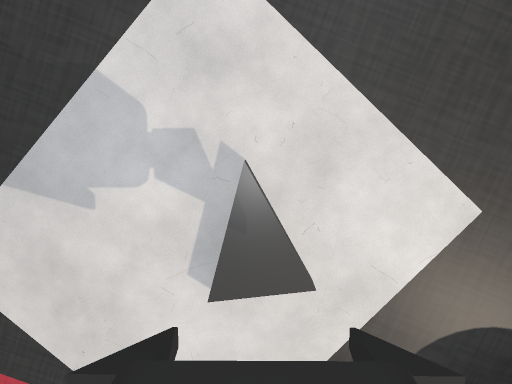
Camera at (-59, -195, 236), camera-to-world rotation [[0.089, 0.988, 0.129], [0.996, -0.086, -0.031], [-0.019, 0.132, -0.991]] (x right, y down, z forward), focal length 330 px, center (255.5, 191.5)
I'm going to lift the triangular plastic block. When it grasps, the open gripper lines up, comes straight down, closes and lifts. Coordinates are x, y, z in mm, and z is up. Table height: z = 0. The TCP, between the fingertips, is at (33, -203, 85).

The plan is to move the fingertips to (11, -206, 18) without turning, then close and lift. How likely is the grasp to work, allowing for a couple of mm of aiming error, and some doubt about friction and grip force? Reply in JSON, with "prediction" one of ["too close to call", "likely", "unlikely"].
{"prediction": "too close to call"}

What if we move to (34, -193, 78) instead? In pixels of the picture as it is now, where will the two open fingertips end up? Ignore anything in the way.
(200, 330) and (364, 330)

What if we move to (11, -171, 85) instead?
(237, 289) and (413, 289)

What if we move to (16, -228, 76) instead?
(129, 300) and (292, 300)

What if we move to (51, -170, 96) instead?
(246, 381) and (428, 382)

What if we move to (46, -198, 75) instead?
(194, 348) and (353, 349)

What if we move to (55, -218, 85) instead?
(152, 380) and (319, 381)

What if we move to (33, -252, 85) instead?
(80, 343) and (249, 344)

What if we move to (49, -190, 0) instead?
(225, 291) and (337, 291)
